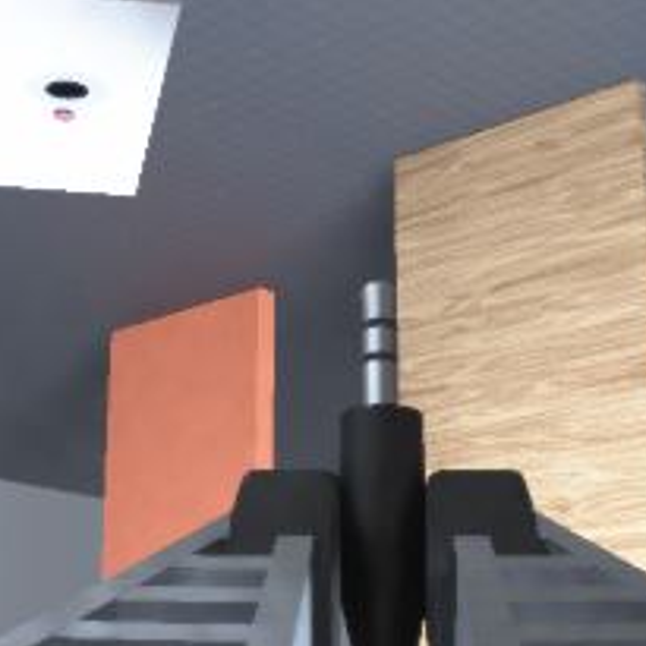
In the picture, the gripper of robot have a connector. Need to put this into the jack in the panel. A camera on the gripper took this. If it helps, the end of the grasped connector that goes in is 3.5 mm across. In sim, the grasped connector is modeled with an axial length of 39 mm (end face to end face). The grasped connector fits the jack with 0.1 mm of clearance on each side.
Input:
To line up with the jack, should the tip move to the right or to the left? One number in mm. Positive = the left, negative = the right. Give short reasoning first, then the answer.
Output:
Tip at (379, 285), jack at (66, 89)
Gap along the axis ≈ 6.6 mm
Pushed straight in, it lands at (378, 223)
Its miss has a component of 314.1 px to the right
Scale that way ≈ 11.0 px/mm
Offset = 314.1 / 11.0 = 28.6 mm
Final answer: 28.6
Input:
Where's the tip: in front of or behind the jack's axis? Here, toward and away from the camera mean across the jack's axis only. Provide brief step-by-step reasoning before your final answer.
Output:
Tip at (379, 285), jack at (66, 89)
Gap along the axis ≈ 6.6 mm
Pushed straight in, it lands at (378, 223)
Its miss has a component of 124.3 px away from the viewer
Scale that way ≈ 4.28 px/mm
Offset = 124.3 / 4.28 = 29.0 mm
Final answer: Behind
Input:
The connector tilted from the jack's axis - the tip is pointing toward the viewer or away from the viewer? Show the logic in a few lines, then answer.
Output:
If it were straight, the connector would be seen about 72° from end-on
It's seen about 65° from end-on
Its back end leans 72 - 65 = 7° toward the viewer, so its tip points away from the viewer
Final answer: Away
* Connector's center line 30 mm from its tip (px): (384, 581)
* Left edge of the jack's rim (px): (44, 89)
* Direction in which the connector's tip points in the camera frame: [-0.02, -0.90, 0.43]
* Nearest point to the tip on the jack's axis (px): (61, 163)
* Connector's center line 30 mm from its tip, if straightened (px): (381, 588)
